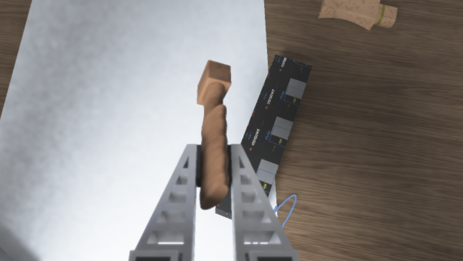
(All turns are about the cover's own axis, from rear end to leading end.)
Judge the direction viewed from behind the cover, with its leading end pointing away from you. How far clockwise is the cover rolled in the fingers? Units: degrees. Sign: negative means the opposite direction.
19.2
